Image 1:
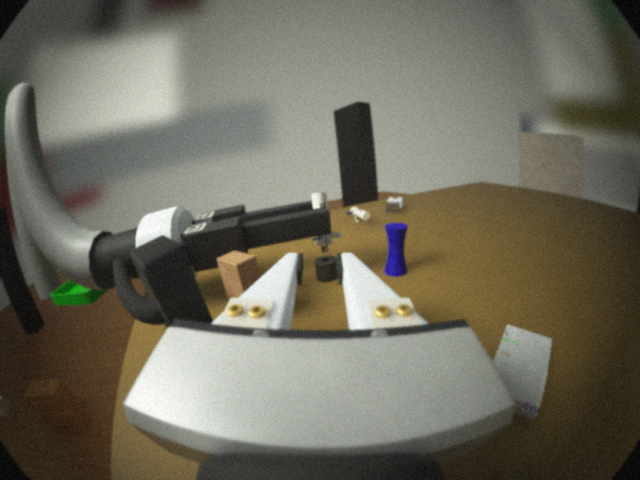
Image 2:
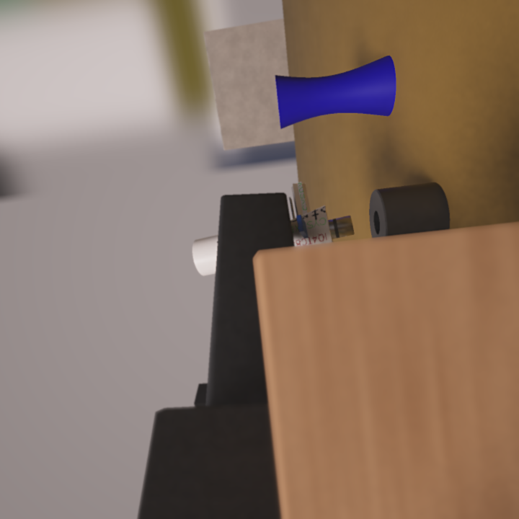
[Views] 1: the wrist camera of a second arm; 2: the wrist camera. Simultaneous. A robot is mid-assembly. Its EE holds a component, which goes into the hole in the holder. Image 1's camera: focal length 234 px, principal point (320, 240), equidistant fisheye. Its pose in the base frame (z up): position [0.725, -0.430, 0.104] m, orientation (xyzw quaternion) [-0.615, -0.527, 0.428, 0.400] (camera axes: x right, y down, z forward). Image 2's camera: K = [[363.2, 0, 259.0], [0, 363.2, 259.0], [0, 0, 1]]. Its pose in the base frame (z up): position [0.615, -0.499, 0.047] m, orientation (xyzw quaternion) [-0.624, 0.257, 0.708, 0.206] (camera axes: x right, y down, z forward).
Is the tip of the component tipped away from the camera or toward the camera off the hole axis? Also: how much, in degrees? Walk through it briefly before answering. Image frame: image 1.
If it were straight, the component would be seen about 69° from end-on
It's seen about 78° from end-on
Its back end leans 78 - 69 = 9° away from the camera, so its tip points toward the camera
Final answer: Toward, 9 degrees
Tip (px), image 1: (325, 252)
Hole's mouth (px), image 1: (325, 259)
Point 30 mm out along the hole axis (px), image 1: (322, 228)
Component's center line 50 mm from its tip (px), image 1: (319, 197)
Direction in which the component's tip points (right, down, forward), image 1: [0.10, 0.98, 0.15]
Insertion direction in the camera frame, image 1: [0.10, 0.94, 0.31]
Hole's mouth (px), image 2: (376, 222)
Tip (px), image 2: (352, 224)
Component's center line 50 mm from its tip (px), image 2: (209, 255)
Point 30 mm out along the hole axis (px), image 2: (283, 233)
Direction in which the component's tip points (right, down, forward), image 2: [0.95, -0.20, -0.22]
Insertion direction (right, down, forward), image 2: [0.99, -0.11, -0.09]
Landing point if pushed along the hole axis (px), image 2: (376, 222)
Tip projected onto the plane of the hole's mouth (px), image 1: (325, 259)
